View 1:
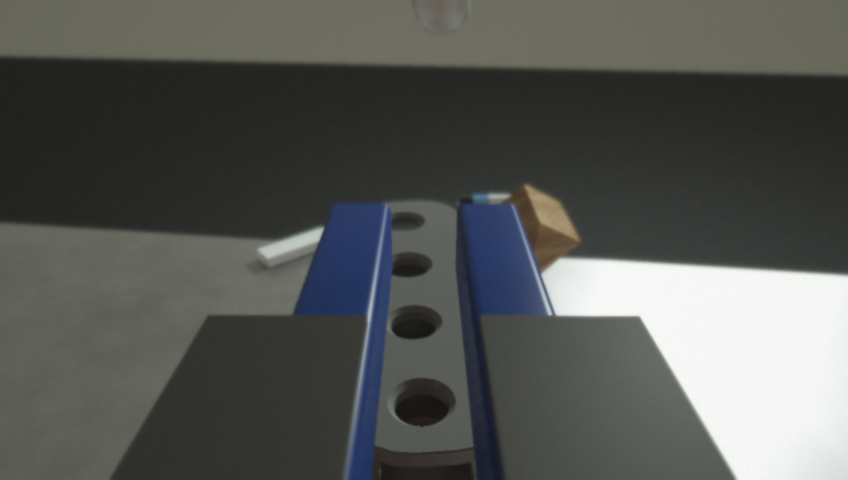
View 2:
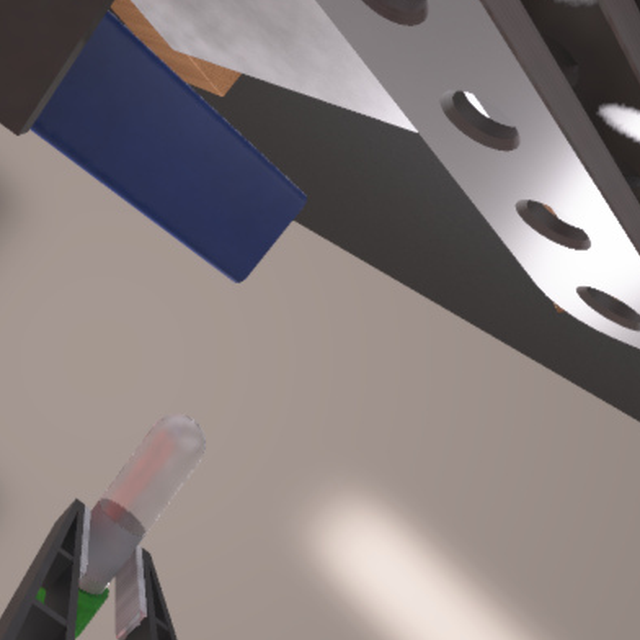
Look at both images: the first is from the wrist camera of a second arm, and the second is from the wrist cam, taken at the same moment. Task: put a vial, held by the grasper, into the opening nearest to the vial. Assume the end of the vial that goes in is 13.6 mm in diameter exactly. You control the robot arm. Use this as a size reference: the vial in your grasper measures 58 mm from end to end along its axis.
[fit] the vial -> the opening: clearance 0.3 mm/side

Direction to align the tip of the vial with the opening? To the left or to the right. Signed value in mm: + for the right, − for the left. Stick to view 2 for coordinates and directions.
3.0
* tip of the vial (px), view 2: (193, 420)
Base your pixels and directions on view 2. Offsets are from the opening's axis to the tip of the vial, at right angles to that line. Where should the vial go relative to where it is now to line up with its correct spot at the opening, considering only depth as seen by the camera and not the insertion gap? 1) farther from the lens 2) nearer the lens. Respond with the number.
2
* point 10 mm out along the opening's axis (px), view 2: (441, 163)
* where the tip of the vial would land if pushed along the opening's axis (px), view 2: (453, 127)
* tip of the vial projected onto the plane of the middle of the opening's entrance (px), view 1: (442, 313)
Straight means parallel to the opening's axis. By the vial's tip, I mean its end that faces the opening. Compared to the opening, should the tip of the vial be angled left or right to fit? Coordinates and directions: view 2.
Right.
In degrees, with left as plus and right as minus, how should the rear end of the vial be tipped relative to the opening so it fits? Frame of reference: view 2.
+5°
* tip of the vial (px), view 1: (444, 34)
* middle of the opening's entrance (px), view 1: (413, 321)
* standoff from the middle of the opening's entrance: 82.8 mm
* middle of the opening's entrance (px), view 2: (478, 121)
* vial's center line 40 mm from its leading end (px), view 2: (95, 553)
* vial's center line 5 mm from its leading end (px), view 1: (442, 12)
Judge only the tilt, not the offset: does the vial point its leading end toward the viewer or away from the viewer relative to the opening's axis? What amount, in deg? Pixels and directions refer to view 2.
away, 3°
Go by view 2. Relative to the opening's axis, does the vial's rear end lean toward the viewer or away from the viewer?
toward
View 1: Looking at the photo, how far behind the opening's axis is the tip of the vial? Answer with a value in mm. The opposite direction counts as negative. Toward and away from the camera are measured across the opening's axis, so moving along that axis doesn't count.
4.1
